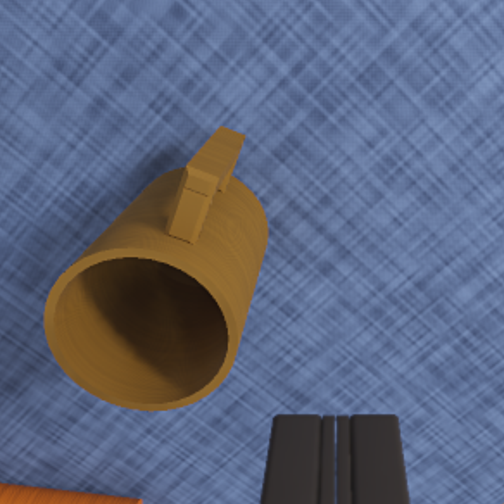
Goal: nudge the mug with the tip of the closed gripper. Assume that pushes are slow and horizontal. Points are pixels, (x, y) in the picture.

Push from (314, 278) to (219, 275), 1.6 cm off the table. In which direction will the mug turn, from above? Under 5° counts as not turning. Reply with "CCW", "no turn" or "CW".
CW
